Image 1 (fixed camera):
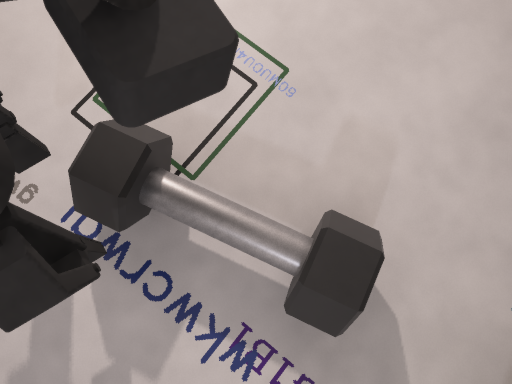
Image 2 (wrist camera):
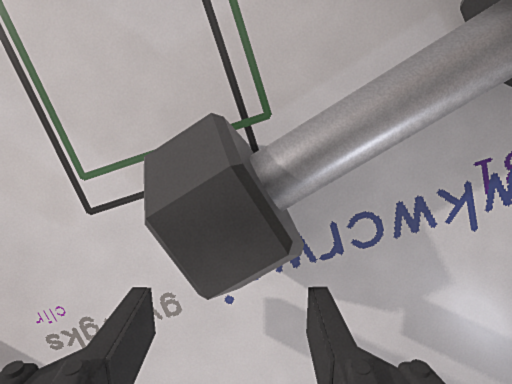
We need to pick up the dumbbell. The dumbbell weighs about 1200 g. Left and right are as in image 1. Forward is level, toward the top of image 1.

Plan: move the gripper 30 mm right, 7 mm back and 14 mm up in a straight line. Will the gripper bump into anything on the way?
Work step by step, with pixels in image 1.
Path of the gripper's tip: [59, 207] to [102, 214]
Height above the table: 36 mm to 51 mm
After 26 mm, a finger hits the dumbbell at [78, 154].
Answer: Yes
